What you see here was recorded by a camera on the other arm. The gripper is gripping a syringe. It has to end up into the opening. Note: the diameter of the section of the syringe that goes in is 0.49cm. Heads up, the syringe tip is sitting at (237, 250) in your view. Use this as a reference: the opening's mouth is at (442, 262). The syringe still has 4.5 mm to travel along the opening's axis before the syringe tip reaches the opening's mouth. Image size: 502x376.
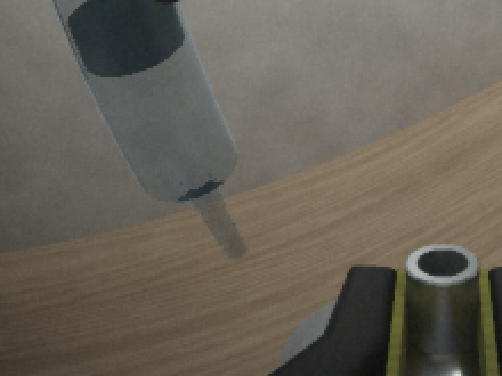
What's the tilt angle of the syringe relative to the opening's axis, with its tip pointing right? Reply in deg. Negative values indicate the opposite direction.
12
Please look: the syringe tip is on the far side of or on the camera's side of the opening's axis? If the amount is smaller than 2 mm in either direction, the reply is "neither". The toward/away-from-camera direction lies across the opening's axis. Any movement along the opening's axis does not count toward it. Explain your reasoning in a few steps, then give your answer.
Tip at (237, 250), opening at (442, 262)
Gap along the axis ≈ 4.5 mm
Pushed straight in, it lands at (240, 270)
Its miss has a component of 1.6 px towards the camera
Scale that way ≈ 3.35 px/mm
Offset = 1.6 / 3.35 = 0.5 mm
=> neither
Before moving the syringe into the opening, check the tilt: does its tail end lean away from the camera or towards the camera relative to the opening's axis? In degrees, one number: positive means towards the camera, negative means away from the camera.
17
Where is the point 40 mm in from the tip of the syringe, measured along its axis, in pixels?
(135, 52)
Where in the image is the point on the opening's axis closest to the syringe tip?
(442, 243)
